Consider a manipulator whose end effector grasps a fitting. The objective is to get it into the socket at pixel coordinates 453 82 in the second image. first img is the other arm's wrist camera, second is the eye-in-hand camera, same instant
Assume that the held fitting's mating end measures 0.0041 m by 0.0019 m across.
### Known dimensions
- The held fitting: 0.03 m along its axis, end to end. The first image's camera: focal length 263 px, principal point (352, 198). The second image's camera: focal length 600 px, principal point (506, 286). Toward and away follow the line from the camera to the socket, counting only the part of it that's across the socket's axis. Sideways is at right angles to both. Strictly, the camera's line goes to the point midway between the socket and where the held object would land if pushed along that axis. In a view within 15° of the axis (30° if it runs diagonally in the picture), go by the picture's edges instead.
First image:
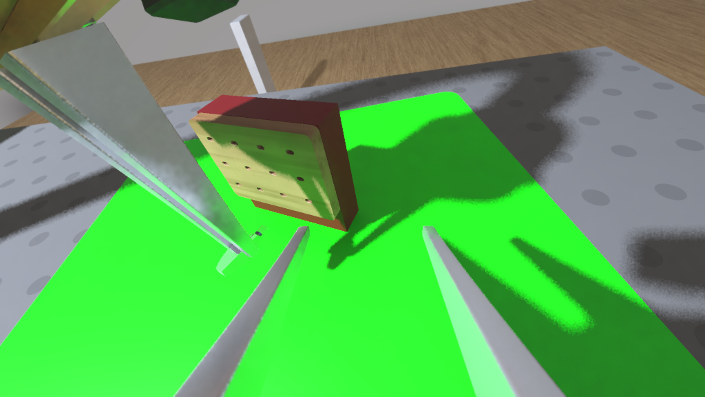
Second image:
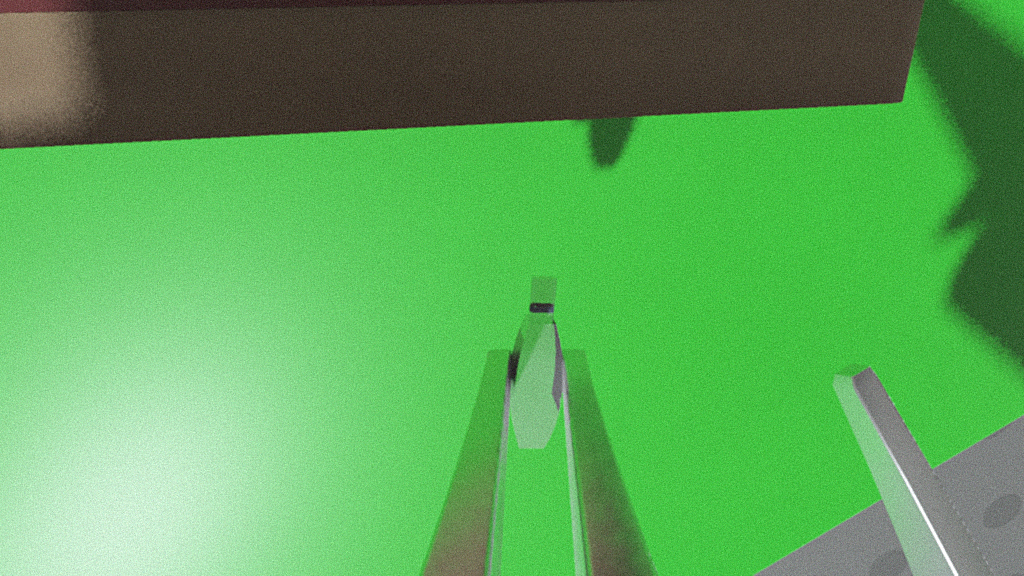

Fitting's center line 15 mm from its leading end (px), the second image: (536, 364)
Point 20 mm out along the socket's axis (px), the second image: (461, 214)

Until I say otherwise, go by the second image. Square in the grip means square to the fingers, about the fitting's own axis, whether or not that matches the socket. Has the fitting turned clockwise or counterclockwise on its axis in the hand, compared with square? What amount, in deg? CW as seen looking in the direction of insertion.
Clockwise, 9°
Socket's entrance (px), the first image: (283, 195)
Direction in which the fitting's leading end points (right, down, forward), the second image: [0.07, -0.95, -0.32]

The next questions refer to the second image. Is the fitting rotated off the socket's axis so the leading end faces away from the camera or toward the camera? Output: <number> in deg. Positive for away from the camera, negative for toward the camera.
4

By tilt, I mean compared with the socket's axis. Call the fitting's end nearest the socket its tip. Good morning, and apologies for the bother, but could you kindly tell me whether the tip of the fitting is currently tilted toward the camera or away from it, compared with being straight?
Away
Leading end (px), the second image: (544, 277)
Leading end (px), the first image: (265, 226)

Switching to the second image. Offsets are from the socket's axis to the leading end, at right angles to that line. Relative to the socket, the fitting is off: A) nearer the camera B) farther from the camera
A

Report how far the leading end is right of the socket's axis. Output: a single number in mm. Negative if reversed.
12.8

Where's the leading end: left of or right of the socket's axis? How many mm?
Right, 12.8 mm
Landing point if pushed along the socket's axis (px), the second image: (544, 82)
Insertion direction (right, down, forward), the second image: [-0.03, -0.92, -0.38]
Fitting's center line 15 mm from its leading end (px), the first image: (244, 248)
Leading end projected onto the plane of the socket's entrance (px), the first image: (294, 189)
